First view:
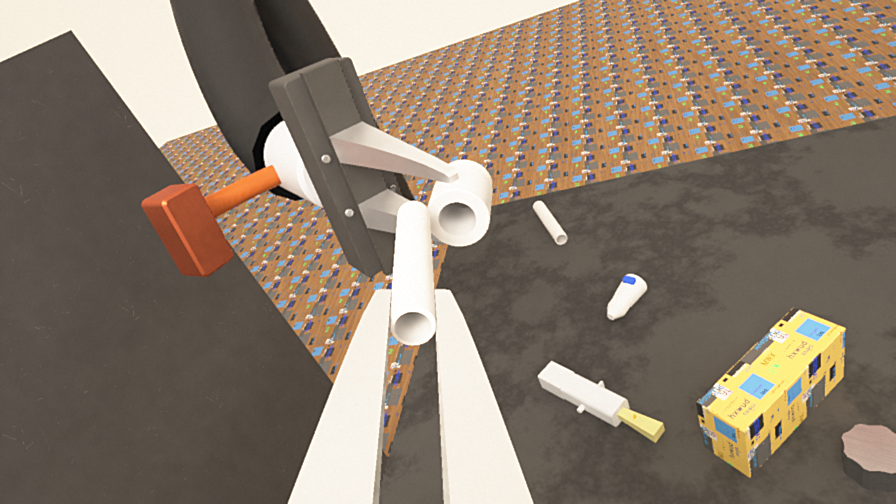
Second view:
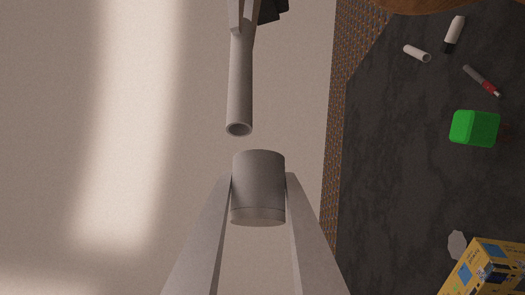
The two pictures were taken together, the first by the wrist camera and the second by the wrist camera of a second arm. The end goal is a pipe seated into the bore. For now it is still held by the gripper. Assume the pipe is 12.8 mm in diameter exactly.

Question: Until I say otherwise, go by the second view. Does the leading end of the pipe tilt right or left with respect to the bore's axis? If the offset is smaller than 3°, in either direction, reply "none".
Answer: none
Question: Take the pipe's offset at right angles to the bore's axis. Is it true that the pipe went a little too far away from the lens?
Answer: No
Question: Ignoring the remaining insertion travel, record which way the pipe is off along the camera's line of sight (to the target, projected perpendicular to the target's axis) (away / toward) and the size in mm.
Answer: Toward, 14 mm
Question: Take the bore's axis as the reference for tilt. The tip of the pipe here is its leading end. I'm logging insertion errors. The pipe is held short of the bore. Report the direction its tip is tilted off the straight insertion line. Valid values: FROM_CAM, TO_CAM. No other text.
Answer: TO_CAM
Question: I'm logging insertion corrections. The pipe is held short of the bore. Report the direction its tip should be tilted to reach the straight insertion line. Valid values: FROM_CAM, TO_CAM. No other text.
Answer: FROM_CAM
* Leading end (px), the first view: x=413, y=216
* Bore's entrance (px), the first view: x=457, y=219
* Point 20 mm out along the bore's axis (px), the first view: x=452, y=243
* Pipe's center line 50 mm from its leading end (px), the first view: x=413, y=278
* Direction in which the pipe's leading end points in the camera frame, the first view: [-0.05, -0.45, 0.89]
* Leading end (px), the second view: x=239, y=129
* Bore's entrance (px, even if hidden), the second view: x=258, y=158
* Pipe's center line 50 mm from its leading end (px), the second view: x=241, y=57
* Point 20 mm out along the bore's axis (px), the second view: x=259, y=123
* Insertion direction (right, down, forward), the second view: [-0.01, 0.93, -0.37]
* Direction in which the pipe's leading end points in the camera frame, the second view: [0.01, 0.85, -0.53]
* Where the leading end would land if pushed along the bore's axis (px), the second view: x=238, y=147
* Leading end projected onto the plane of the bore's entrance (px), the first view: x=417, y=205
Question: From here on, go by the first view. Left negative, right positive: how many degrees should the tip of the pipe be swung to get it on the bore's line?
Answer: 8°
